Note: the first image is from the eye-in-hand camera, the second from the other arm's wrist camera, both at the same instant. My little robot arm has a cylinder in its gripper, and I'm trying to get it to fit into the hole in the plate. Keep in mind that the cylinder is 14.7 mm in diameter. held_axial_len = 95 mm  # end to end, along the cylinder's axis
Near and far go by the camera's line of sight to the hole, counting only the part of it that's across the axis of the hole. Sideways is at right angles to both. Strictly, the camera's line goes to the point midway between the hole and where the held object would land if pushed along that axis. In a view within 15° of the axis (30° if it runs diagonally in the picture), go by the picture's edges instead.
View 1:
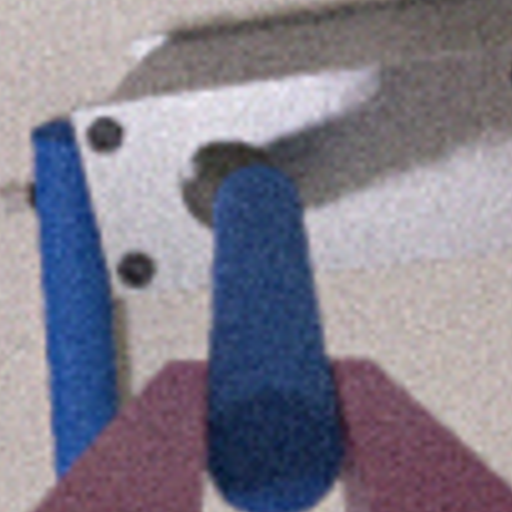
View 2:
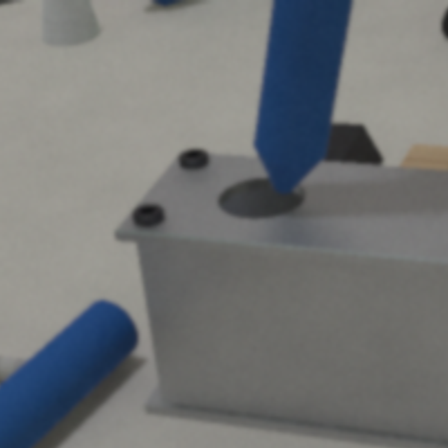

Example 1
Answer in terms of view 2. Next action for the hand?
Swing the cylinder's tail end 12.4° left, pivoting on its leading end. Move the cylinder 5 mm left and 2 mm to the far side. Then guide it straight in.
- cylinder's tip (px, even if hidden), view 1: [257, 192]
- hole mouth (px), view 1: [230, 187]
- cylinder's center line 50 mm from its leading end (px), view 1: [264, 299]
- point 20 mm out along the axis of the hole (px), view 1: [206, 234]
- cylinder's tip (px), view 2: [283, 189]
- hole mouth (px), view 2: [261, 197]
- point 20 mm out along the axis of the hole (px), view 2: [253, 102]
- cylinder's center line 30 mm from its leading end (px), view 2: [306, 42]
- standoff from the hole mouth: 2 mm
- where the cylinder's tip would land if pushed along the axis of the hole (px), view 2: [284, 201]
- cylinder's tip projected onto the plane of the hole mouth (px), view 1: [259, 187]
